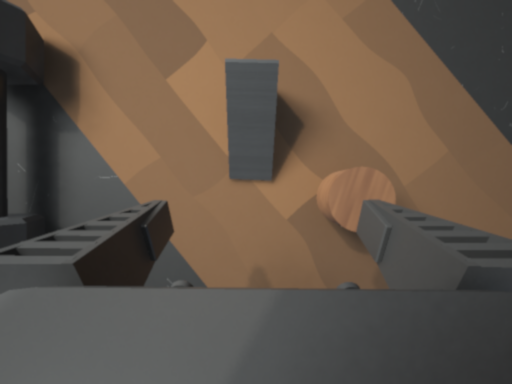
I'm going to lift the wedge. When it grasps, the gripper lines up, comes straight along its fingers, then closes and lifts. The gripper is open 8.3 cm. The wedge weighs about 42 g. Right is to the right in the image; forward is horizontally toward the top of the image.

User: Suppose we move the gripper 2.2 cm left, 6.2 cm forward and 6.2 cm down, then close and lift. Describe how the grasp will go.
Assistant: It's held firmly, and lifts cleanly.

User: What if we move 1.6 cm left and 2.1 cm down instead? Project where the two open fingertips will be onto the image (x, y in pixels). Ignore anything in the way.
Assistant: [157, 211] and [311, 211]

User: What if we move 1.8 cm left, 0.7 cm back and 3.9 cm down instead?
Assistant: [168, 220] and [301, 220]
